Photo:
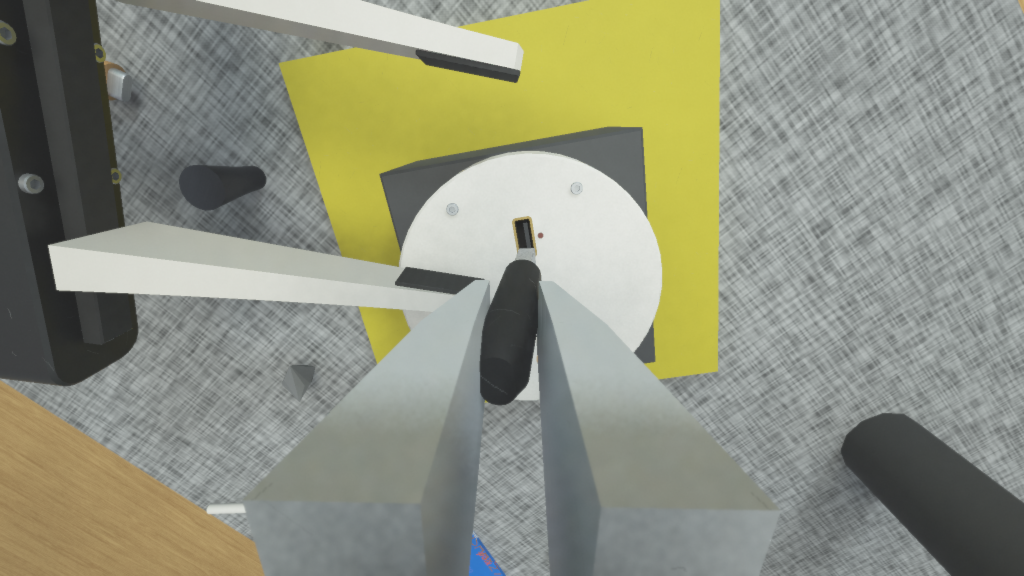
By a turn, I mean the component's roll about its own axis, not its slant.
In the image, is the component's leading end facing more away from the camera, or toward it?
Away
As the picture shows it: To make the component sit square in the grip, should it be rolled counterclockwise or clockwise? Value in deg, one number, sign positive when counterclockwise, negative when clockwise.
-5
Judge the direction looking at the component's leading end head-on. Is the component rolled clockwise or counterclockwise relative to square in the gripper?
Clockwise
